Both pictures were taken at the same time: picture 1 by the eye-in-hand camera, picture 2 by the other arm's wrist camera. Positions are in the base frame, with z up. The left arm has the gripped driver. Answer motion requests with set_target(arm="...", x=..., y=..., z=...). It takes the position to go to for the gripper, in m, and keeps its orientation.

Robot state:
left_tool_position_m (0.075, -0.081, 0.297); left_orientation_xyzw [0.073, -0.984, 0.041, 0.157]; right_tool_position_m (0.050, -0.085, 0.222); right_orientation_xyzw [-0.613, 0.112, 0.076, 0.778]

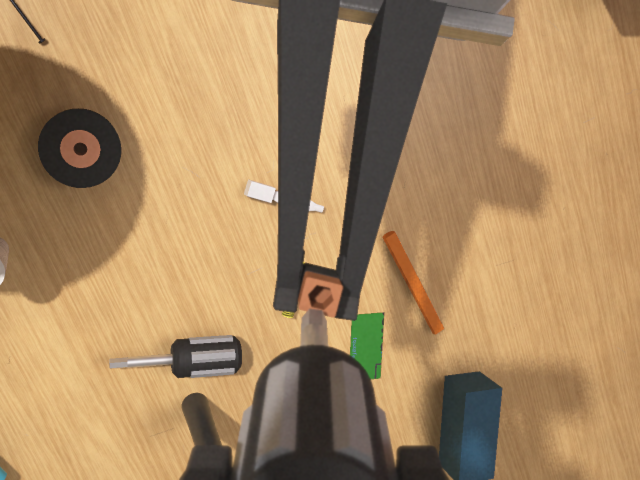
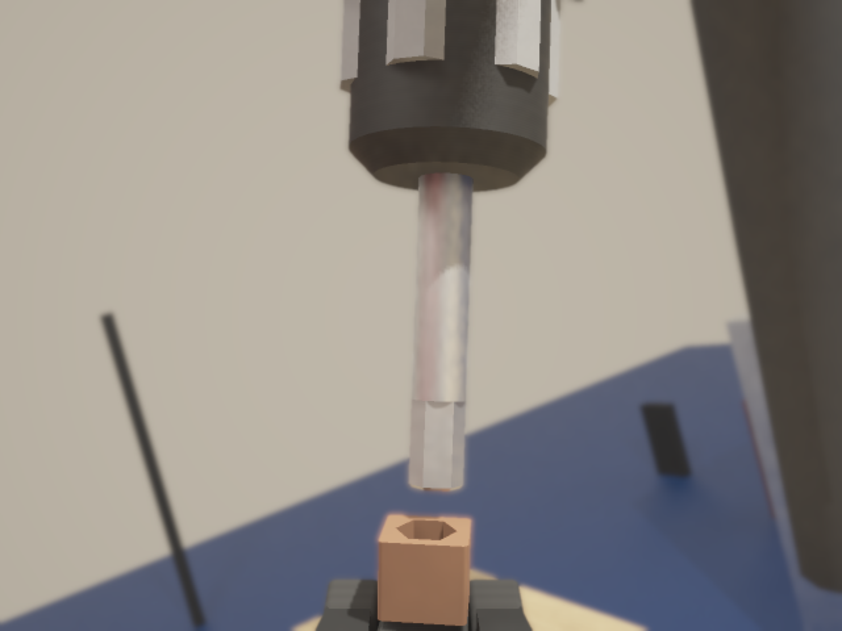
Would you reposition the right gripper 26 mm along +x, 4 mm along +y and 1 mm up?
set_target(arm="right", x=0.076, y=-0.081, z=0.223)
